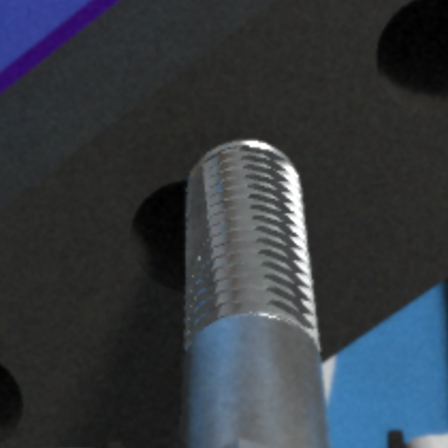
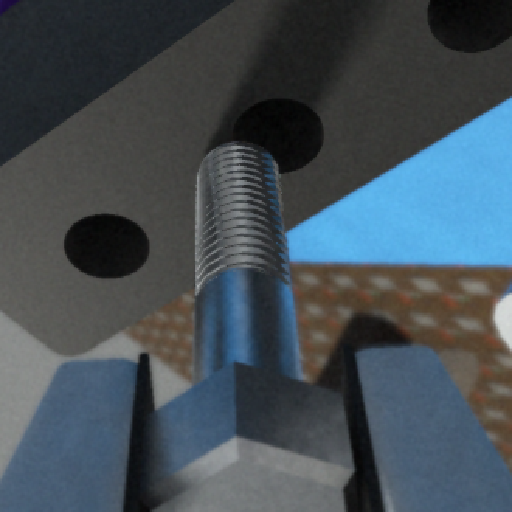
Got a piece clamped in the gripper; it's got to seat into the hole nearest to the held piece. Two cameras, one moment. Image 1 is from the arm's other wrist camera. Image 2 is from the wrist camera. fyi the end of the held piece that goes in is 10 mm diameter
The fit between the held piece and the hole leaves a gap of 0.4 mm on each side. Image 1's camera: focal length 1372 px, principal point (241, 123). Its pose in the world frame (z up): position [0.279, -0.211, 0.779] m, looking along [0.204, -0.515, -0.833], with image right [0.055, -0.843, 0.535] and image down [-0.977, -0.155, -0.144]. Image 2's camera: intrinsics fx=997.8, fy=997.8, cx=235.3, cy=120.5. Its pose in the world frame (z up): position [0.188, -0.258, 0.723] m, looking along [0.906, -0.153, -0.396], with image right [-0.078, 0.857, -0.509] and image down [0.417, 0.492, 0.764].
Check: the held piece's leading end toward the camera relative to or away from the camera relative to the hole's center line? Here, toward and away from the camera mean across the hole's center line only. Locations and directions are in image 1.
Toward
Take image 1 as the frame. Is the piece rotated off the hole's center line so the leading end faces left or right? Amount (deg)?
Left, 1 degree
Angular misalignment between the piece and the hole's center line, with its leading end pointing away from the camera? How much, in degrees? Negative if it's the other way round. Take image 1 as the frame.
-7
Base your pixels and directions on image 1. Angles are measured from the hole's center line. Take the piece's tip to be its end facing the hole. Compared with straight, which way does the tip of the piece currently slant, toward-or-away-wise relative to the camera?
Toward the camera
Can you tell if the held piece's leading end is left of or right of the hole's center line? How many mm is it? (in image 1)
Right, 5 mm
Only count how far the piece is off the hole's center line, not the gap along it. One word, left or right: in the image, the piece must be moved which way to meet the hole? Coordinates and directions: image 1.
left
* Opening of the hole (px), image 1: (191, 237)
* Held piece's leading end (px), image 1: (244, 187)
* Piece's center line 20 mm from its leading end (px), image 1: (250, 322)
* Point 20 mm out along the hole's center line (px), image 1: (185, 348)
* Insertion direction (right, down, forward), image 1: [-0.01, -0.33, 0.94]
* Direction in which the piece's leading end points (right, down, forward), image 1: [-0.02, -0.45, 0.89]
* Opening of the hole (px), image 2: (278, 137)
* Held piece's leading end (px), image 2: (238, 175)
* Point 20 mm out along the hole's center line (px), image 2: (290, 251)
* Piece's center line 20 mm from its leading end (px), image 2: (242, 274)
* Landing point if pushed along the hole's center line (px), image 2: (238, 171)
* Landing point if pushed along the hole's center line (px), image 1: (244, 184)
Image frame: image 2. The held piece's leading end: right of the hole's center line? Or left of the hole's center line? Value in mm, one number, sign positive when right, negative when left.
-5
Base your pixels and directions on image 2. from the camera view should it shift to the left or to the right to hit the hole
to the right
